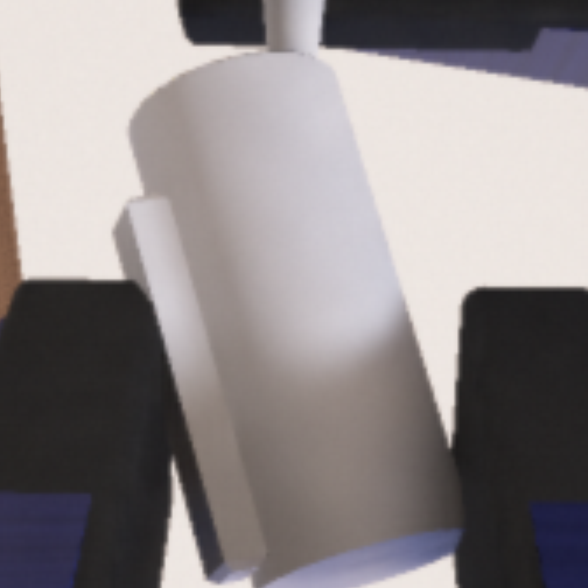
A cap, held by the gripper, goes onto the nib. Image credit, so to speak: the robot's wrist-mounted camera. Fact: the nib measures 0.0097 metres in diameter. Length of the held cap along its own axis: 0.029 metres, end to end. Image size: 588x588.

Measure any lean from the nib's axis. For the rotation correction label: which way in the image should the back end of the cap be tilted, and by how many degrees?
Left, 16.2°
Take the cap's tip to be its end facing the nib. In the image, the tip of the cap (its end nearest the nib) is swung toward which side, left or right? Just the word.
left
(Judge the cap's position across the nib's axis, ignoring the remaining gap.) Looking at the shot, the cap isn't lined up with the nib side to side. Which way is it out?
Left
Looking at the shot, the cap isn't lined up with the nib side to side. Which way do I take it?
Right
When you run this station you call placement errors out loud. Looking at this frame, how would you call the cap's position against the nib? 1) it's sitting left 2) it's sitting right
1
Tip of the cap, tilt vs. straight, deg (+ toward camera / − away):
-13.1°
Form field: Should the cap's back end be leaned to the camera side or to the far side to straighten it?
The back end should be leaned 13.1° to the far side.
